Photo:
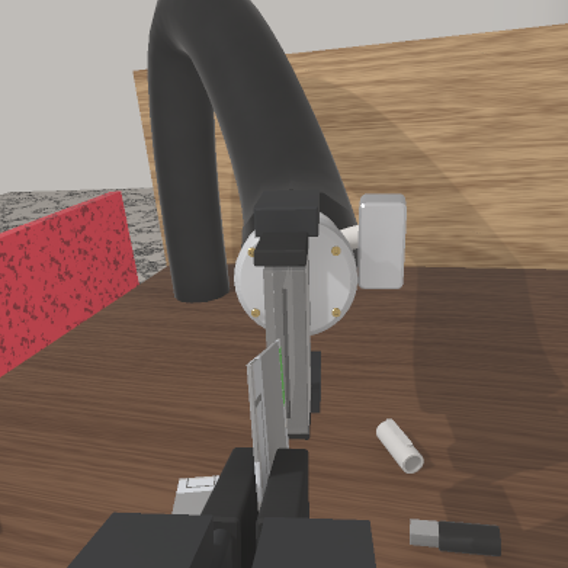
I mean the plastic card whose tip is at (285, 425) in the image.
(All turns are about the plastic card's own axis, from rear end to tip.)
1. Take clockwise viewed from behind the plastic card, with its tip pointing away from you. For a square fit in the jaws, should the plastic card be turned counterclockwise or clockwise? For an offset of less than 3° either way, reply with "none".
Clockwise
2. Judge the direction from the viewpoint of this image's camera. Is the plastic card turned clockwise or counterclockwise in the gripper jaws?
Counterclockwise
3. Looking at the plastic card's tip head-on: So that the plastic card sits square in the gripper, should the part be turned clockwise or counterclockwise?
Counterclockwise
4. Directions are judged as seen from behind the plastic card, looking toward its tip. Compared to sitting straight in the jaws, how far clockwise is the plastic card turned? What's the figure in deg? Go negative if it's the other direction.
-4
